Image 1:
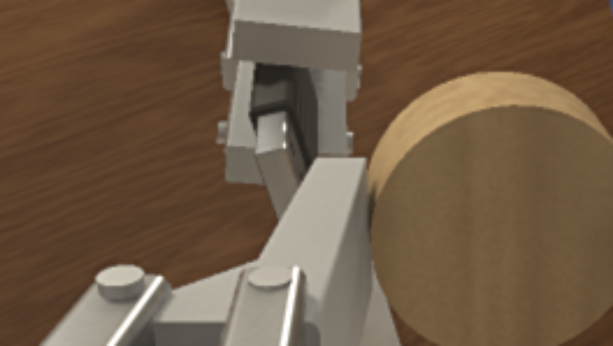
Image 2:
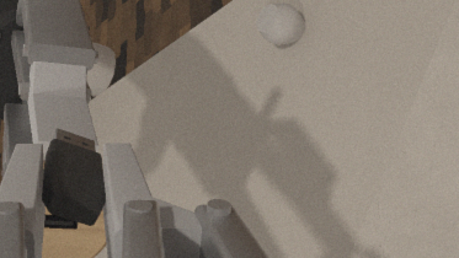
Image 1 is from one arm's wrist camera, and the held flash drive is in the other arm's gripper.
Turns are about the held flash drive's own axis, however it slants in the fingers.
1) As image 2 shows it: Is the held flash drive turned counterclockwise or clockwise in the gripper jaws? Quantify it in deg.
20.5° clockwise
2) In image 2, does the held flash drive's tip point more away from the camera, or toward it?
away
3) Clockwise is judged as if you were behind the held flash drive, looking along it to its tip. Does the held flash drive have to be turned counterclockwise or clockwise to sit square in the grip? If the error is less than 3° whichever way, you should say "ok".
counterclockwise
